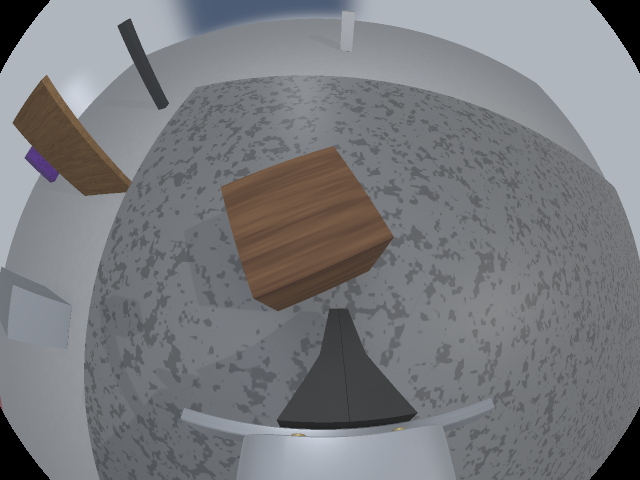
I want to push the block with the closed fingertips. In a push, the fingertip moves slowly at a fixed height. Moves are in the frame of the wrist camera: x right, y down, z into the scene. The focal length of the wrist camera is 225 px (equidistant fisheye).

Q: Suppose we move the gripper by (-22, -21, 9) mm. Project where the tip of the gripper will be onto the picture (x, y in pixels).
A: (300, 278)

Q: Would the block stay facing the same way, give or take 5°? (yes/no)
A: no
